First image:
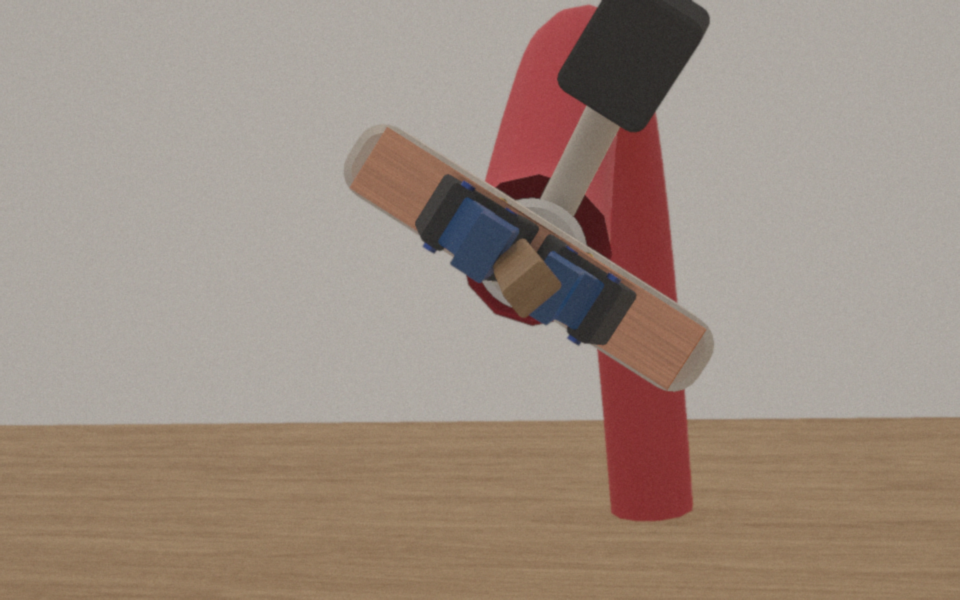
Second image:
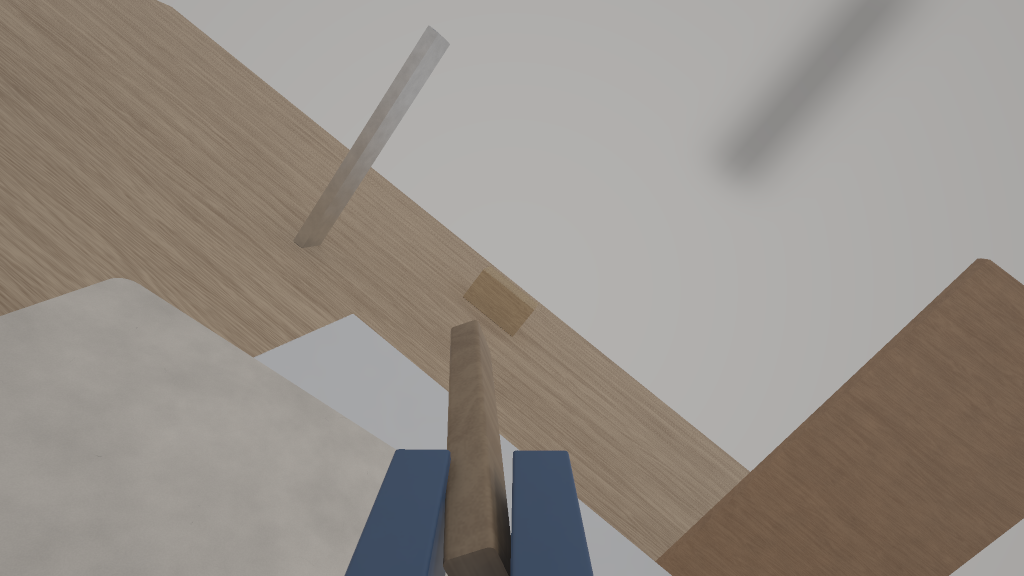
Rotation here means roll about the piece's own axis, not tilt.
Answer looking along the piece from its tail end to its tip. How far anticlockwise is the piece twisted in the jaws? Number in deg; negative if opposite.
+18
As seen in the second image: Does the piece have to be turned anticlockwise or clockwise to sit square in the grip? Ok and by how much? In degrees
18° clockwise
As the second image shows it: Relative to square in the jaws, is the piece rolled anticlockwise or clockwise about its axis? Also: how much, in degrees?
18° anticlockwise
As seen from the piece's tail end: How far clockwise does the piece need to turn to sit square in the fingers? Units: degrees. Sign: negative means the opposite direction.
+18
